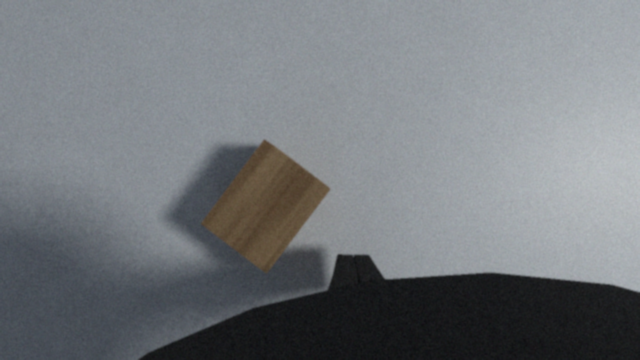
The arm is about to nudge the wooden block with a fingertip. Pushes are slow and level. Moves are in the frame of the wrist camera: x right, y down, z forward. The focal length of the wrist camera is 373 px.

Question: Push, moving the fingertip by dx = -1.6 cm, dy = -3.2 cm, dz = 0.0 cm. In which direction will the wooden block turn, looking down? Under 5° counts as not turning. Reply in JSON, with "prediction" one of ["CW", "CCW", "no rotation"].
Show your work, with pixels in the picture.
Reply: The push goes from [352, 277] to [307, 185].
In the picture, it goes mostly up.
The center of mass is at [270, 204].
The push's line passes right of the center of mass.
Pushing up, right of the center of mass, turns it counterclockwise.
Answer: {"prediction": "CCW"}
